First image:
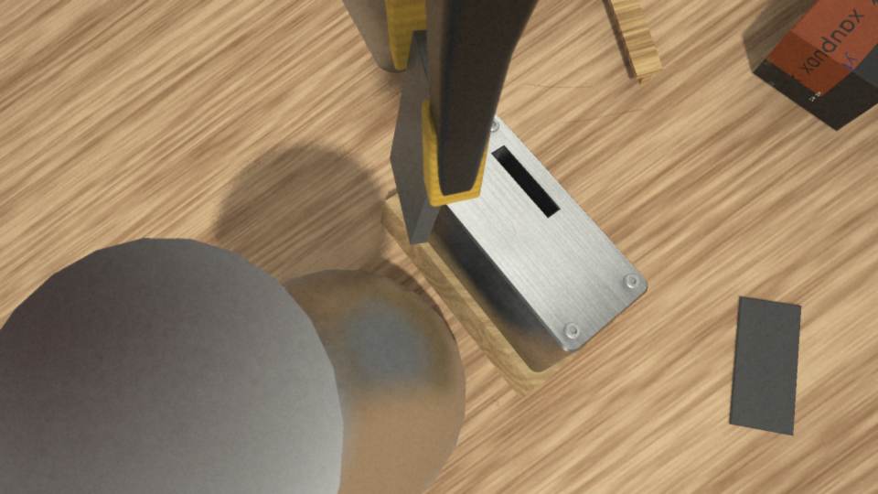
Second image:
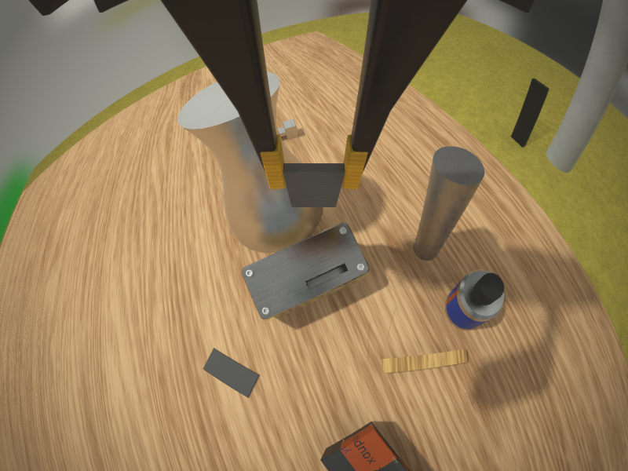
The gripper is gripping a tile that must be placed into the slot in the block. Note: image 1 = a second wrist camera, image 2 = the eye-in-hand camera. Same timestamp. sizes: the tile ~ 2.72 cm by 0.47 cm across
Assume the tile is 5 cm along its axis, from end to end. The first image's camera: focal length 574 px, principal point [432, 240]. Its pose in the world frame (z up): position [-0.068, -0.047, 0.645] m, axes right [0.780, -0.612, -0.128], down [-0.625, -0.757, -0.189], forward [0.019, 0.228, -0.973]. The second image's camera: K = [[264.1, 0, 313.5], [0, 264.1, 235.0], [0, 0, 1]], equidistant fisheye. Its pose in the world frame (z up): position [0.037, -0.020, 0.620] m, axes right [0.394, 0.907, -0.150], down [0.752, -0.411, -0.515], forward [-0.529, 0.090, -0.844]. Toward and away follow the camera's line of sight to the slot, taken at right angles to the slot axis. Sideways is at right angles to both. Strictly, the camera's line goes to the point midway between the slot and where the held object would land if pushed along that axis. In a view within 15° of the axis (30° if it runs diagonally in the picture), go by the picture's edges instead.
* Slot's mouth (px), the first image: [525, 180]
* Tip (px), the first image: [407, 199]
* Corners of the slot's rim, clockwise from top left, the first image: [492, 153], [504, 146], [559, 208], [548, 217]
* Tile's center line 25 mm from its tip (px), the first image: [420, 150]
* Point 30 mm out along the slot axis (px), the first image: [558, 127]
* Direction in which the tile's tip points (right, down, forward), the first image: [-0.17, 0.40, 0.90]
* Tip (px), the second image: [313, 203]
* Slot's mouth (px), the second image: [327, 275]
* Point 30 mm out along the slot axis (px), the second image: [330, 272]
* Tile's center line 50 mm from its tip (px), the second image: [314, 167]
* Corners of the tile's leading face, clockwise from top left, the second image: [291, 200], [335, 200], [335, 207], [291, 207]
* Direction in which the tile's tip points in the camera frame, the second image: [0.00, 0.20, 0.98]
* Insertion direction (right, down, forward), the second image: [0.00, 0.21, 0.98]
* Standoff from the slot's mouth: 16 mm
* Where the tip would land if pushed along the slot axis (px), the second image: [313, 211]
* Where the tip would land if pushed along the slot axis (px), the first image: [401, 223]
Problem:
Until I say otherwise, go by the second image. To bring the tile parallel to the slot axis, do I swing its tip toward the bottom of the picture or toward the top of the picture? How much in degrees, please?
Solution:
Down, 0.4°
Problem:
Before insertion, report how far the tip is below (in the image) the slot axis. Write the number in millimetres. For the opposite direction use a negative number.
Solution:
-43
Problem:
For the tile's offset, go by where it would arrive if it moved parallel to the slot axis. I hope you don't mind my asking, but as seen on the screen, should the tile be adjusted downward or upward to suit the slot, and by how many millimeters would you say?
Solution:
Downward, 43 mm
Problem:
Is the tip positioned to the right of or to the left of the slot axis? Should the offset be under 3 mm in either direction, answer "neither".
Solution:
Left
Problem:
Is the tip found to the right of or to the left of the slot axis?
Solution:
Left
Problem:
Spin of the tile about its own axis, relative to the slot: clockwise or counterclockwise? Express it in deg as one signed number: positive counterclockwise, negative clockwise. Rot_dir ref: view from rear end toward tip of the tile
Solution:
-24.9
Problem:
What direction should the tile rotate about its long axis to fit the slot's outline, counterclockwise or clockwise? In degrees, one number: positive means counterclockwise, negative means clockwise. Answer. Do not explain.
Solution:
+24.9
